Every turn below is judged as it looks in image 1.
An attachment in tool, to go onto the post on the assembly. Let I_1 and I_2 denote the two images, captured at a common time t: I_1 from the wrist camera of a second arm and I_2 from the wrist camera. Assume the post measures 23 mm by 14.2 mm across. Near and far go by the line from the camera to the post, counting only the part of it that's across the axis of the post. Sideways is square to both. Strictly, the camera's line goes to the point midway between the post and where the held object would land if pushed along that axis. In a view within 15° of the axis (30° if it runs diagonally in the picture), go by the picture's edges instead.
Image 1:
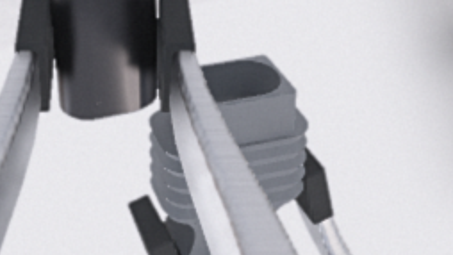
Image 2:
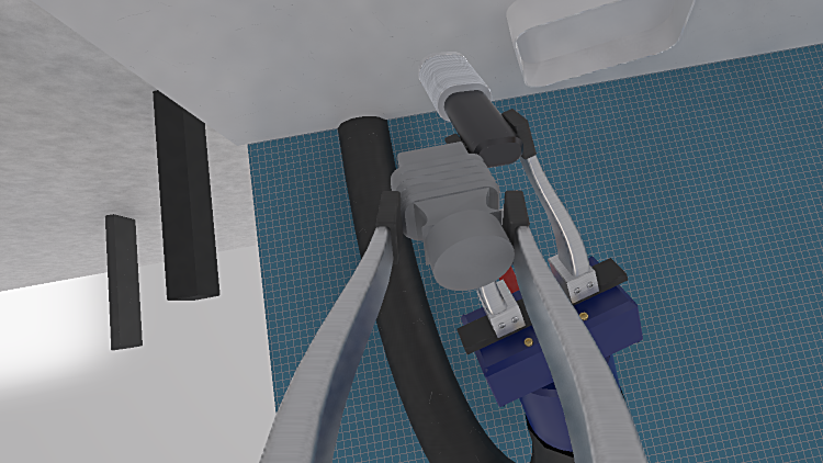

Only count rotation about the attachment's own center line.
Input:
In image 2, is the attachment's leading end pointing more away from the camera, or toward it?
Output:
Away
